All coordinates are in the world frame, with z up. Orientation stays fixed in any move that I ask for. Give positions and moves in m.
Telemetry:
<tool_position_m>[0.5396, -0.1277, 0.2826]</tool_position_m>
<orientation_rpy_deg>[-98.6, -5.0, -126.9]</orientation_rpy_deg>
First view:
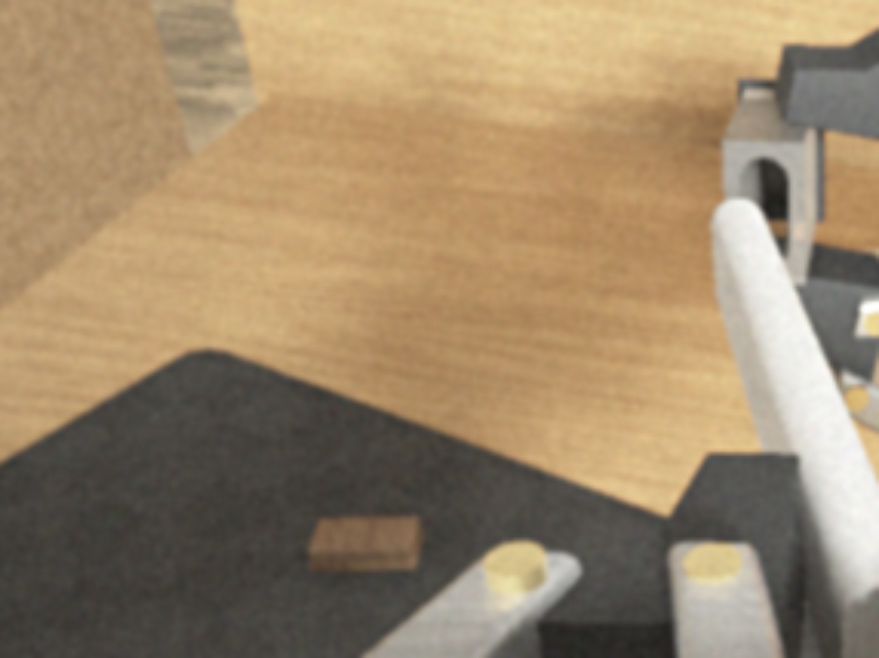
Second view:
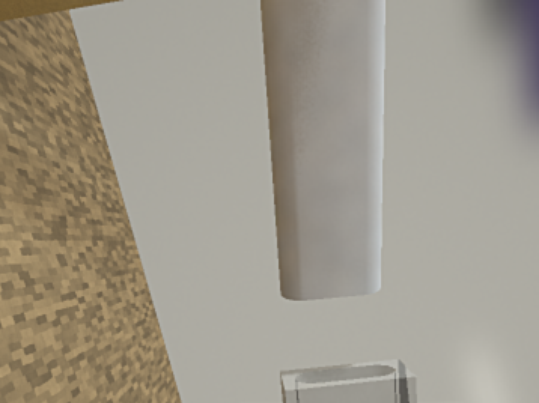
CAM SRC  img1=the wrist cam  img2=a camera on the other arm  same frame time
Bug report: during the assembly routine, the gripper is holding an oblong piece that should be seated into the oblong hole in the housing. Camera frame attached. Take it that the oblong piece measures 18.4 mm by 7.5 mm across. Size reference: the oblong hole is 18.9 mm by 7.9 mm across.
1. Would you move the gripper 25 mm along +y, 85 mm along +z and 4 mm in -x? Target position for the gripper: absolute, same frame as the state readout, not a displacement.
[0.5356, -0.1027, 0.3676]
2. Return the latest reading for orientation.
[-98.6, -5.0, -126.9]
